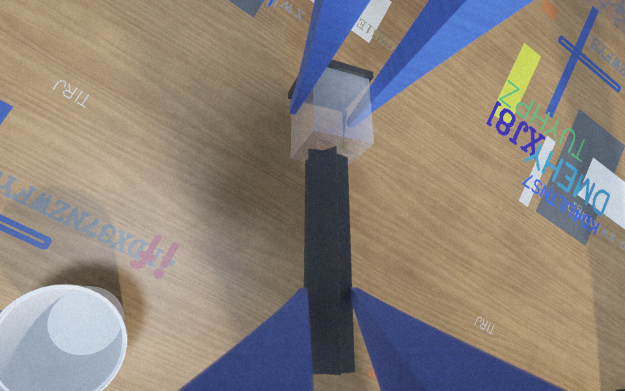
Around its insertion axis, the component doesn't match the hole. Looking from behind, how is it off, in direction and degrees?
Counter-clockwise by 16°
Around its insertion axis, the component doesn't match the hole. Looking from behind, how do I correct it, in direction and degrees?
Clockwise by 16°
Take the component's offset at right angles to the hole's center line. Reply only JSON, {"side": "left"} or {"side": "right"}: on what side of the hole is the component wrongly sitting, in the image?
{"side": "left"}
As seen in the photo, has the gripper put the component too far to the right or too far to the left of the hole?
It has put it too far to the left.
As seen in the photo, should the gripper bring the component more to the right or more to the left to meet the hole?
It should bring it more to the right.
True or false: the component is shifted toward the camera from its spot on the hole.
True
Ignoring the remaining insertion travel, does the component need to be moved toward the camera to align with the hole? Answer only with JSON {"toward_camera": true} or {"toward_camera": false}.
{"toward_camera": false}
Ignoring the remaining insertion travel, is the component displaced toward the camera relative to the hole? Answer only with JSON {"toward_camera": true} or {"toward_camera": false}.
{"toward_camera": true}
